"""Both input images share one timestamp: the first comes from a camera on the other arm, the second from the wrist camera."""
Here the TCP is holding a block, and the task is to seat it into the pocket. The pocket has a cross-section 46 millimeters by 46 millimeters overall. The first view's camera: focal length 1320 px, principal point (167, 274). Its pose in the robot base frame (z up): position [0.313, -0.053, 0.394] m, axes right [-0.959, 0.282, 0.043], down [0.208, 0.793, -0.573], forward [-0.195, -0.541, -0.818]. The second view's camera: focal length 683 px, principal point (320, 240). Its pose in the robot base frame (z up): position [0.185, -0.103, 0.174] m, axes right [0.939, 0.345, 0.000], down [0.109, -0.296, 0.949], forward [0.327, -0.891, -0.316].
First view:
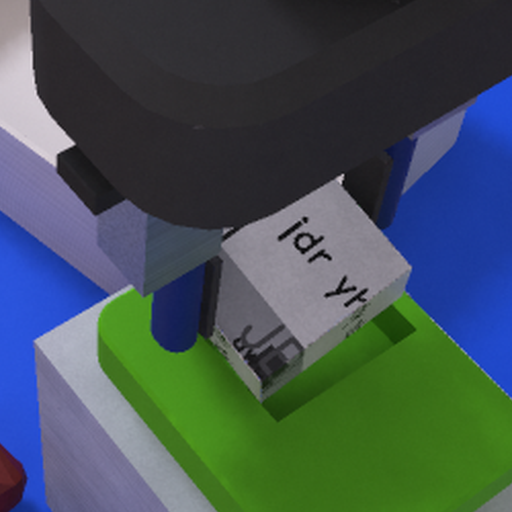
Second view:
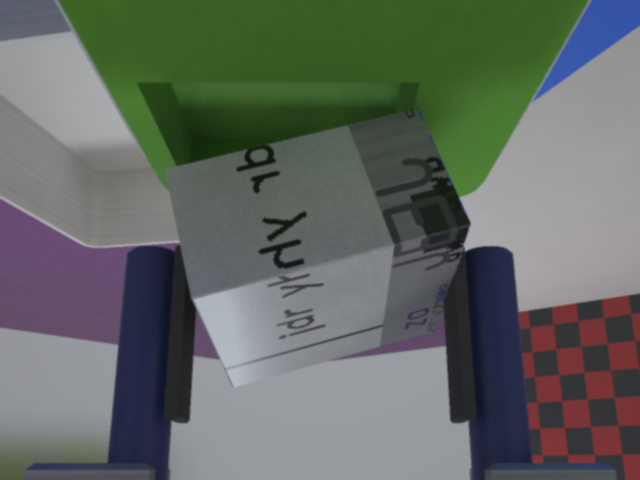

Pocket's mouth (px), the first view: (289, 311)
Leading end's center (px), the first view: (276, 281)
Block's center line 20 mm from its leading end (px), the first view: (277, 257)
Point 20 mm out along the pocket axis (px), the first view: (299, 265)
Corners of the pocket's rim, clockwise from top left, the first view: (163, 292), (301, 211), (417, 329), (277, 422)
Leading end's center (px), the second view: (300, 206)
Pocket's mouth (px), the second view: (285, 145)
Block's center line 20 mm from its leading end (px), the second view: (329, 296)
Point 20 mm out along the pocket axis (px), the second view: (283, 243)
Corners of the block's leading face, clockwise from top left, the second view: (164, 168), (417, 107), (398, 234), (209, 283)
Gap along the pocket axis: 11 mm
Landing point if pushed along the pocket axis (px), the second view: (301, 154)
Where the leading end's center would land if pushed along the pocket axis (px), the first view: (271, 306)
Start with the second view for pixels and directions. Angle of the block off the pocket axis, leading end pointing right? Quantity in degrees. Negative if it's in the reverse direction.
-15.3
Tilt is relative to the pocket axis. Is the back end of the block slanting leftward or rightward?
It slants rightward.
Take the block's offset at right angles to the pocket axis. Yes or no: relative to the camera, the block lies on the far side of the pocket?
Yes
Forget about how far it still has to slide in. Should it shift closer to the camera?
Yes
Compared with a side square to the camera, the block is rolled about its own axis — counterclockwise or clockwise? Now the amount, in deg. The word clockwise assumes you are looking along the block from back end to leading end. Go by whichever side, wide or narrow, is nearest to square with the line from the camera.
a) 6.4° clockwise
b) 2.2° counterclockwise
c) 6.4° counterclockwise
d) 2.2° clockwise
a
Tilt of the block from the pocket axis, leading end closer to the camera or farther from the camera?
Farther
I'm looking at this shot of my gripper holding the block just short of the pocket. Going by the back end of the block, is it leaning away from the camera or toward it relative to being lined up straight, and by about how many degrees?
Toward the camera, 11.9°
